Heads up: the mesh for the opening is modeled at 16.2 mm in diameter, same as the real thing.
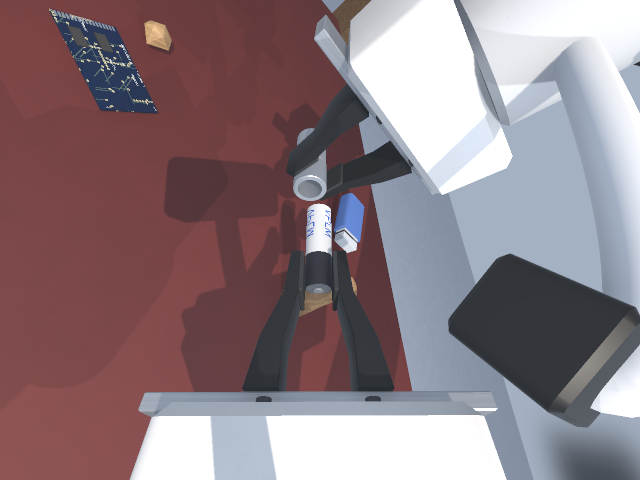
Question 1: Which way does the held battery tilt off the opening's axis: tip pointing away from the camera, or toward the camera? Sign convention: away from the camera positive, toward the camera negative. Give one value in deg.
-6
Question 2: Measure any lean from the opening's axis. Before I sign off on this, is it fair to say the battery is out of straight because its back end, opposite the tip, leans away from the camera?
Yes
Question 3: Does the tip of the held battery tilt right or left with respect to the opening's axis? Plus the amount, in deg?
0 deg
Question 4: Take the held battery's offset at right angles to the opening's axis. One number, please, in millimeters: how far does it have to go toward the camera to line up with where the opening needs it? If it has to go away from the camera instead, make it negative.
-5 mm
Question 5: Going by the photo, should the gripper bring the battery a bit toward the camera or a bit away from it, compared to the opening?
A bit away from the camera, 5 mm.
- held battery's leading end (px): (319,210)
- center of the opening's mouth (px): (309,189)
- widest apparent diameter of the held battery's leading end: 24 px
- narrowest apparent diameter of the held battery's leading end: 14 px
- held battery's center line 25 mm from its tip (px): (318,246)
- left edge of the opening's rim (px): (297,188)
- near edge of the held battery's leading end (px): (319,203)
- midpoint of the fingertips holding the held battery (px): (318,262)
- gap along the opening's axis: 24 mm
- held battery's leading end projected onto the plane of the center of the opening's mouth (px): (319,183)
